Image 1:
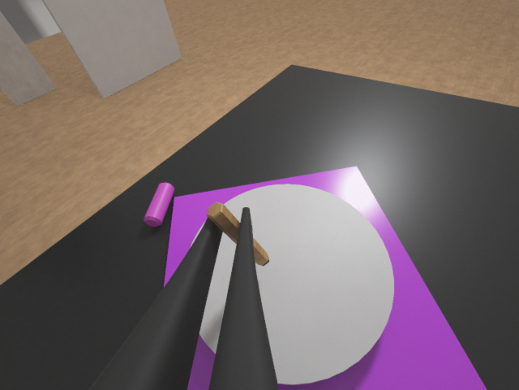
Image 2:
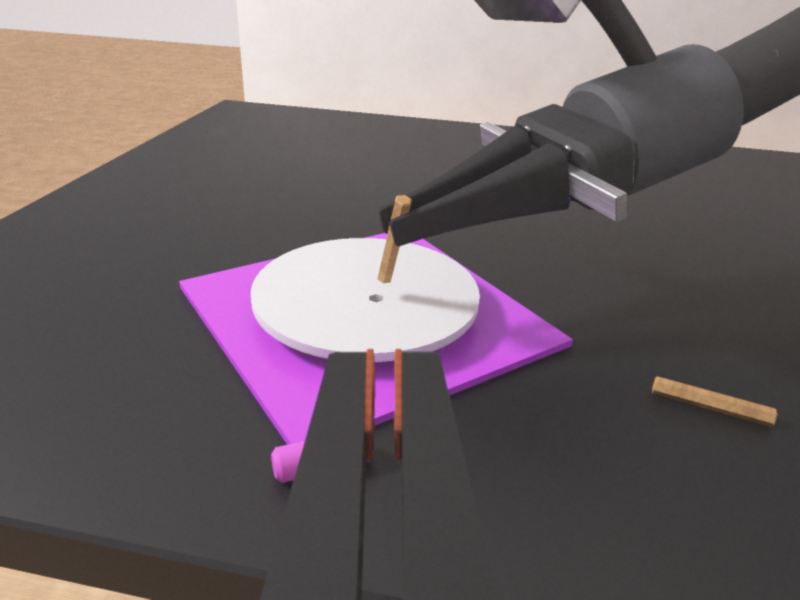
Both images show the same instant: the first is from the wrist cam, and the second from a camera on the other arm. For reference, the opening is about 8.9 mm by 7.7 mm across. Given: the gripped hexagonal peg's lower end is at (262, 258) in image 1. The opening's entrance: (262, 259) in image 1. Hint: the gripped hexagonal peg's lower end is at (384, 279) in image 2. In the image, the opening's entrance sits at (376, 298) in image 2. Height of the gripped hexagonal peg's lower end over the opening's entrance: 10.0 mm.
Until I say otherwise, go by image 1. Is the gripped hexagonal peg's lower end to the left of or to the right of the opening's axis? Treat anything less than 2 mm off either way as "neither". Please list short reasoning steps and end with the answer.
Bottom at (262, 258), opening at (262, 259)
Gap along the axis ≈ 10.0 mm
Pushed straight in, it lands at (263, 266)
Its miss has a component of 0.0 px to the right
Scale that way ≈ 1.67 px/mm
Offset = 0.0 / 1.67 = 0.0 mm
=> neither
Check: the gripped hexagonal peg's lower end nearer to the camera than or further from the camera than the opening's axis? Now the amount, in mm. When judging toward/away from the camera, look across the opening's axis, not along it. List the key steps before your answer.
Image 1: bottom at (262, 258), opening at (262, 259)
Image 2: bottom at (384, 279), opening at (376, 298)
Let g be the gap along the axis, d the offset away from image 1's camera, and s the offset to the right in image 1
s ≈ 0.0 mm
In image 1 it looks 0.3 mm out along the axis: 0.45 g + 0.9 d = 0.3
In image 2 it looks 9.9 mm out along the axis: 0.86 g - 0.29 d + 0.42 s = 9.9
Solving: g = 9.9 mm, d = -4.6 mm
=> Nearer, 4.6 mm
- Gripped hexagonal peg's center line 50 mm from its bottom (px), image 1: (216, 211)
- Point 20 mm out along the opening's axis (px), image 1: (259, 242)
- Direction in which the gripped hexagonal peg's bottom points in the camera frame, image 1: [0.39, 0.57, 0.73]
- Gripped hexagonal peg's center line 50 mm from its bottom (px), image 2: (402, 202)
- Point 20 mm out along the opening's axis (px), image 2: (377, 264)
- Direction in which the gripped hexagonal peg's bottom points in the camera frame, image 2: [-0.19, 0.68, 0.70]
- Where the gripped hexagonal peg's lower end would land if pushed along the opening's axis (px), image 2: (383, 295)
